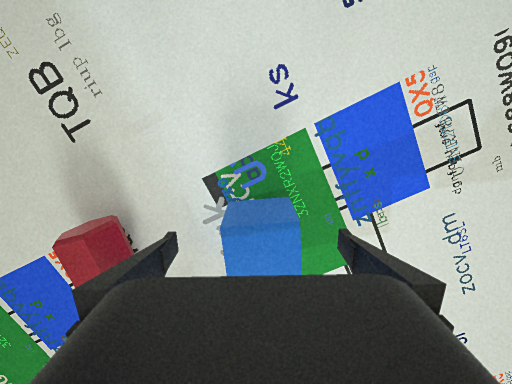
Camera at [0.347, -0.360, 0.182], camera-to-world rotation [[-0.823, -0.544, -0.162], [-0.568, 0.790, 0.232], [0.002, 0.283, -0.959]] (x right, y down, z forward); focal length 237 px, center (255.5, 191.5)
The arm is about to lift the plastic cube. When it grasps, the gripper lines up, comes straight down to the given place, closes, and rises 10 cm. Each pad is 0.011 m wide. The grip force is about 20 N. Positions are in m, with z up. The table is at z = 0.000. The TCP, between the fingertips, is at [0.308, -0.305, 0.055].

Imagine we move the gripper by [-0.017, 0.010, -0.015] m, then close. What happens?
It's held firmly, and lifts cleanly.
